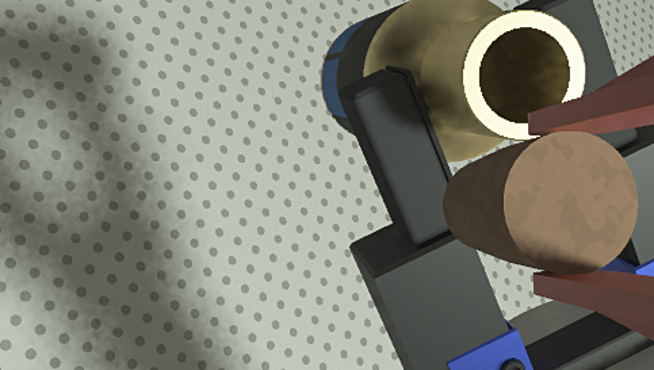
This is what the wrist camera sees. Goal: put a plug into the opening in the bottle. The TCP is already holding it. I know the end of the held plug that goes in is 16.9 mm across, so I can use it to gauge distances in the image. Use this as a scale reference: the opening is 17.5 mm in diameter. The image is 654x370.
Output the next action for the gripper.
Tilt the plug's rear end 9° down in the image, pivoting on its tip. Shift the plug 2.24 cm up in the image and 1.10 cm away from the camera. Then push it straight in.
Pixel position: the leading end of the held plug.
[486, 205]
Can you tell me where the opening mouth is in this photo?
[524, 75]
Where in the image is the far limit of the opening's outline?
[569, 83]
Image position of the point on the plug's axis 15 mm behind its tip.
[526, 204]
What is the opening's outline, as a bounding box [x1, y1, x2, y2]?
[478, 27, 570, 123]
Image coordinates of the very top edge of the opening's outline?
[533, 27]
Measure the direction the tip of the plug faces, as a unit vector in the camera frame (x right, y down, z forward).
[-0.18, 0.02, 0.98]
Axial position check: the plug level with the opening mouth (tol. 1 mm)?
no
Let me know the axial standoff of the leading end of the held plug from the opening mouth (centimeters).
2.23
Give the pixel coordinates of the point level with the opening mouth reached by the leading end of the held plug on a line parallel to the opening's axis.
[445, 188]
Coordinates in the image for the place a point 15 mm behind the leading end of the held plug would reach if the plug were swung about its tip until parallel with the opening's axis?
[522, 220]
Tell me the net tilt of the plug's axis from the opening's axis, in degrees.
9
